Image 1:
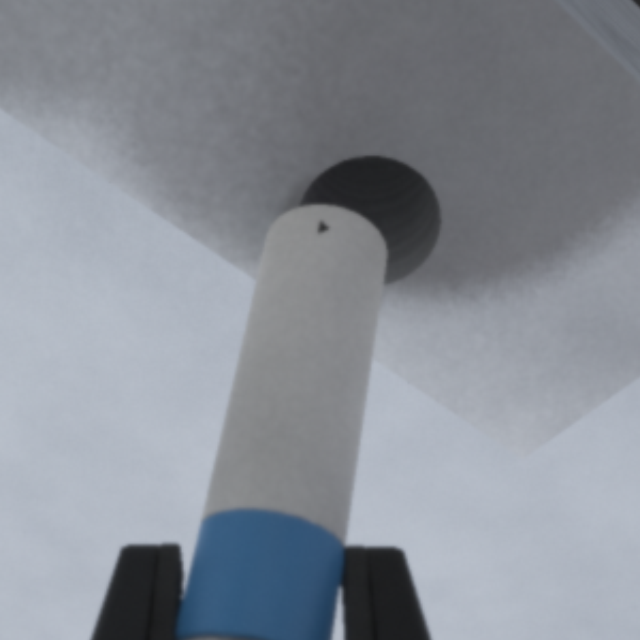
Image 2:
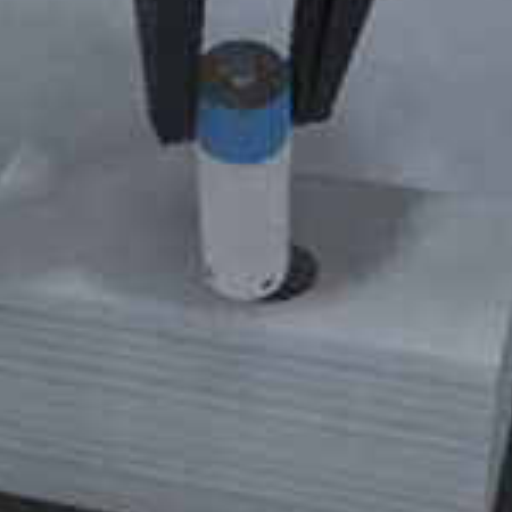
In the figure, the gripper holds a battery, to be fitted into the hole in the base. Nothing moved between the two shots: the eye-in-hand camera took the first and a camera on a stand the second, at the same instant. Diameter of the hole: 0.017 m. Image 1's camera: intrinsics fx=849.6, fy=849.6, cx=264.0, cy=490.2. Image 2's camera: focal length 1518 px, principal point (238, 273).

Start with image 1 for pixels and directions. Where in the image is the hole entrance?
(368, 225)
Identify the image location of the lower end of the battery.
(326, 249)
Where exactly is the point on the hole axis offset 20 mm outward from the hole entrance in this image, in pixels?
(364, 325)
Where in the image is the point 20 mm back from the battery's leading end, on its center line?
(299, 389)
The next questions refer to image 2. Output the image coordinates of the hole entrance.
(269, 270)
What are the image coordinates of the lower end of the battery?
(246, 265)
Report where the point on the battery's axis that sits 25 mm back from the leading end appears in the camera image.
(243, 178)
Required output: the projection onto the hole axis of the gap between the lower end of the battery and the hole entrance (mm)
3.6
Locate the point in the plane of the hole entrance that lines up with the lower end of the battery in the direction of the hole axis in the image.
(246, 281)
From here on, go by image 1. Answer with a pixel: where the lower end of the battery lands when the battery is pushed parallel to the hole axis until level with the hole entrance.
(327, 233)
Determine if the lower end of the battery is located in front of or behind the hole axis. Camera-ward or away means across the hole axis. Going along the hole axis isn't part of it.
behind
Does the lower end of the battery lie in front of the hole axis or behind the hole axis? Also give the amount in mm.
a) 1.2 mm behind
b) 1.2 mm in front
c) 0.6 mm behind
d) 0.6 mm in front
a
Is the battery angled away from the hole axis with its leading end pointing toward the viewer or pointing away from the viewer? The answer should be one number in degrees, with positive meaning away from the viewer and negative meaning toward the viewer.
-16
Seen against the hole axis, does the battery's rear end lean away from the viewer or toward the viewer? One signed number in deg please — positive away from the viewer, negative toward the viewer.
16
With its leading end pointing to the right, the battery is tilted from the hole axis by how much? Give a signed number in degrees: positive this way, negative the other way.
5
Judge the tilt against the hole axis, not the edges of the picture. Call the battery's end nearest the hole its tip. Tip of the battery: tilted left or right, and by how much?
Right by 5°
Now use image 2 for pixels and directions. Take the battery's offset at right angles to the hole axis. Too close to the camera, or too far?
Too close.
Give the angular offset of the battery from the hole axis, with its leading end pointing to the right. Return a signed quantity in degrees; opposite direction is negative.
-1
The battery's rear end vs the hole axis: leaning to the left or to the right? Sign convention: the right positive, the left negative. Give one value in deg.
1
